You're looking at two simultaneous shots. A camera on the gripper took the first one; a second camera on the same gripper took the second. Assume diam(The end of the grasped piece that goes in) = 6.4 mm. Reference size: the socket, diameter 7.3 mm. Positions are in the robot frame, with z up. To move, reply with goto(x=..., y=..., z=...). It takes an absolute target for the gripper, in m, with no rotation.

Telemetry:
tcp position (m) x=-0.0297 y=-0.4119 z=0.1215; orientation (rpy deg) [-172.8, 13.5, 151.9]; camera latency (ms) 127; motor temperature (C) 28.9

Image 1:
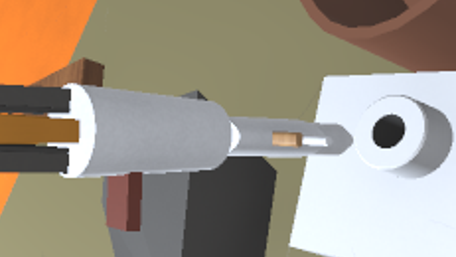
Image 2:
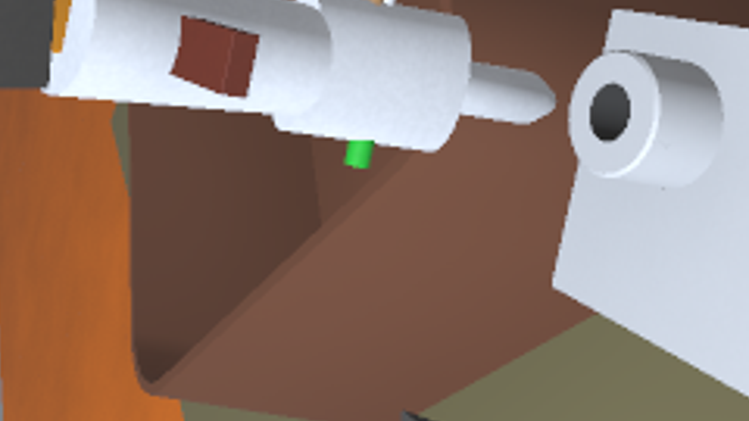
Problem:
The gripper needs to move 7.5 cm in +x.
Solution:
goto(x=0.0453, y=-0.4119, z=0.1215)

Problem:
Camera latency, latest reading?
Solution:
127 ms
